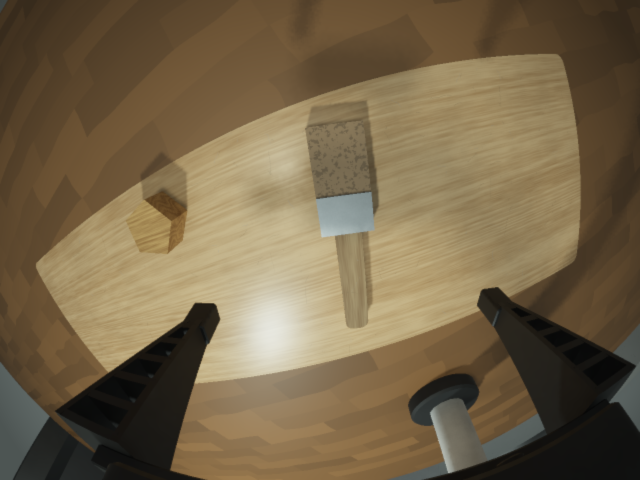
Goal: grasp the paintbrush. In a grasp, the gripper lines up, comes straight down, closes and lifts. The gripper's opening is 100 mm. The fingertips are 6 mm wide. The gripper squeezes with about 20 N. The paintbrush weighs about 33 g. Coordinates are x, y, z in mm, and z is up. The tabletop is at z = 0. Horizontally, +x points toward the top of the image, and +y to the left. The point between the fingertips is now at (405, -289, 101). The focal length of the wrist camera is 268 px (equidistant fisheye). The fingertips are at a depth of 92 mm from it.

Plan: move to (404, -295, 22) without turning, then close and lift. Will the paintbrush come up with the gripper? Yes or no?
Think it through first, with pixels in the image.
Open fingertips: (269, 236) and (425, 230)
Their height above the table: 22 mm
Way in: clear.
Between the pads: nothing. They close 9 mm short of it.
Answer: No

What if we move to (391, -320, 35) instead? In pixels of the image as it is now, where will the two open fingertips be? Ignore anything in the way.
(309, 264) and (463, 256)

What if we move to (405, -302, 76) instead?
(265, 278) and (475, 266)
